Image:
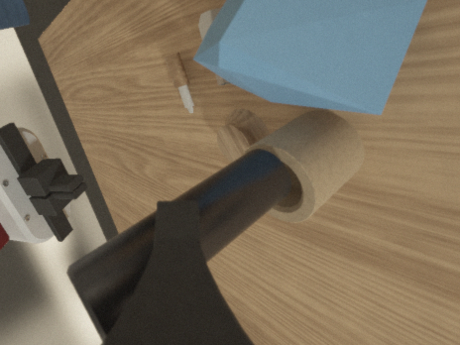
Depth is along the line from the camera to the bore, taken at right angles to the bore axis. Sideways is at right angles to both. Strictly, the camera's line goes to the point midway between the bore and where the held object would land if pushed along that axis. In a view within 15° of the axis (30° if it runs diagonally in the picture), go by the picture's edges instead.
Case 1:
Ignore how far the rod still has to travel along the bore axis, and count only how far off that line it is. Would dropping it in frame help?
Yes
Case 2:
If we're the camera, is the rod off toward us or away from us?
toward us
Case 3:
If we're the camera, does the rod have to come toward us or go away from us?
away from us
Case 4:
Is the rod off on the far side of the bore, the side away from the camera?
No
